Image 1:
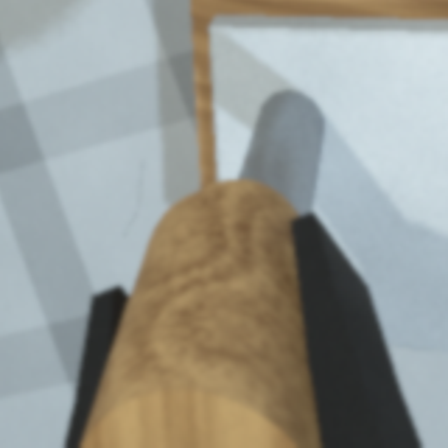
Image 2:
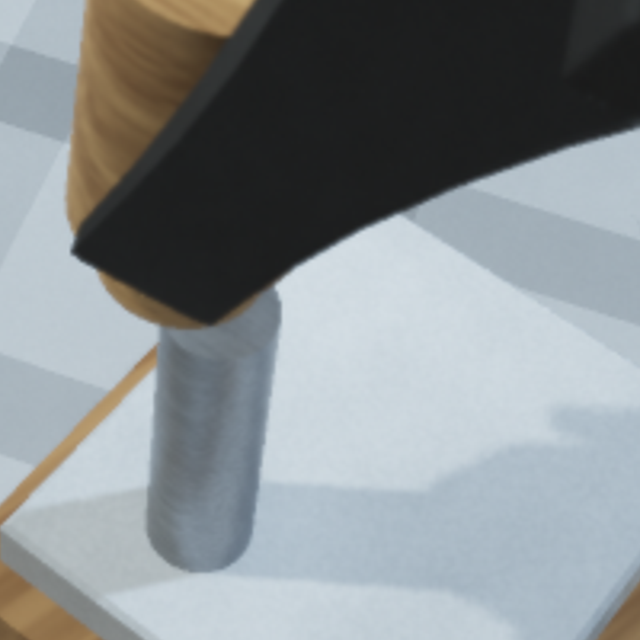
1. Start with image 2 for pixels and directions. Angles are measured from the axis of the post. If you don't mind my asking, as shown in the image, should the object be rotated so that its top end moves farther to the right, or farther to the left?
Its top end should move 3° farther to the left.

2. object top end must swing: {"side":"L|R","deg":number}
{"side":"L","deg":3}

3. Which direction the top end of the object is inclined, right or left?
It is inclined to the right.

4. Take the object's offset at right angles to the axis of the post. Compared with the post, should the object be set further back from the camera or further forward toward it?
Further forward

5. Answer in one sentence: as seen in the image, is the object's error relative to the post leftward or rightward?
Its error is leftward.

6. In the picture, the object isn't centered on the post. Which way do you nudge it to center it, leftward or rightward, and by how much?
Rightward, 4.2 mm

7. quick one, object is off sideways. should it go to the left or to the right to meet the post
to the right
